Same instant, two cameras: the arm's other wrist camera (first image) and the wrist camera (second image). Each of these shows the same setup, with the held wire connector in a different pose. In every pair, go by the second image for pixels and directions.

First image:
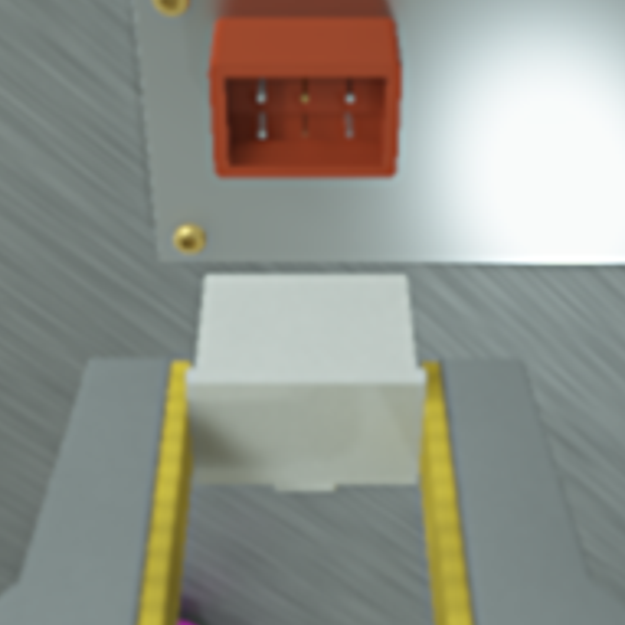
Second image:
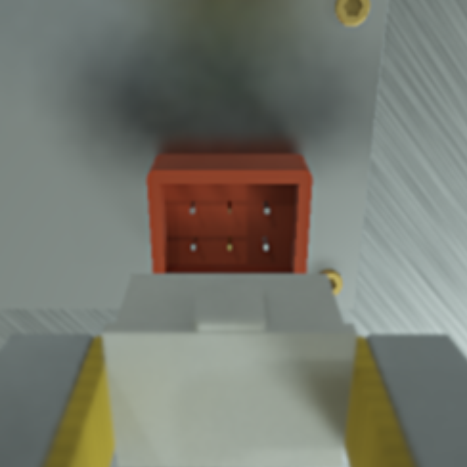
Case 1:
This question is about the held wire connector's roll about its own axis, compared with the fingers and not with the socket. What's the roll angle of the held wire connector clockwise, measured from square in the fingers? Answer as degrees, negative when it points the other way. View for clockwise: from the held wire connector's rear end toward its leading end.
0
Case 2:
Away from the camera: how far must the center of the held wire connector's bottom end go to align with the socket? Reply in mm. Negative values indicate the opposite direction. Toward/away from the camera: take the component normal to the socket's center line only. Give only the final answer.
0
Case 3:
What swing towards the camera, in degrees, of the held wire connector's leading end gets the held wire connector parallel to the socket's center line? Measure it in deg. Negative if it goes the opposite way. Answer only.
0
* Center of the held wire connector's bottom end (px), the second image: [229, 333]

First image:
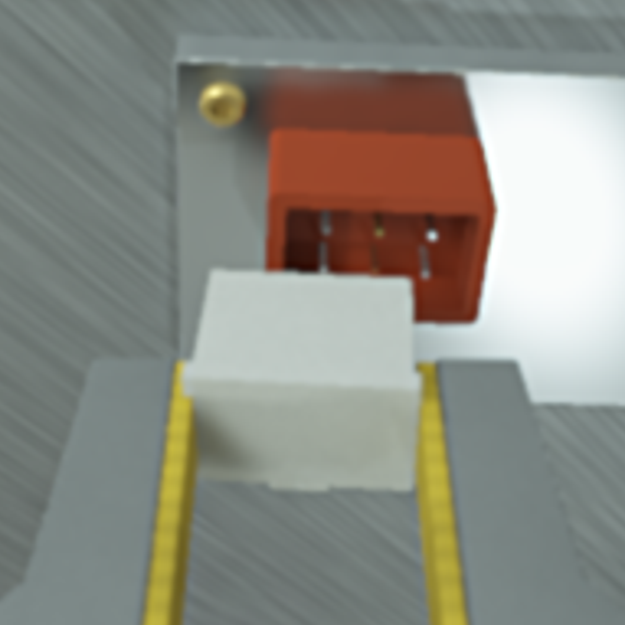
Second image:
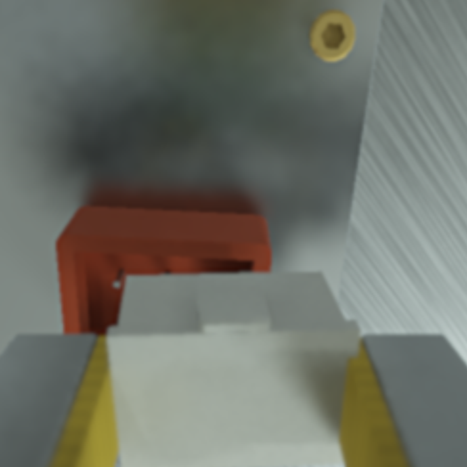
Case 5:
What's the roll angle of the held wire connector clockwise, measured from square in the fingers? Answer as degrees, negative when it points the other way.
0
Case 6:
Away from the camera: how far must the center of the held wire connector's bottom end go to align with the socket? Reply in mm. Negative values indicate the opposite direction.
+2
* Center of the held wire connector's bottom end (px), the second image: [224, 333]
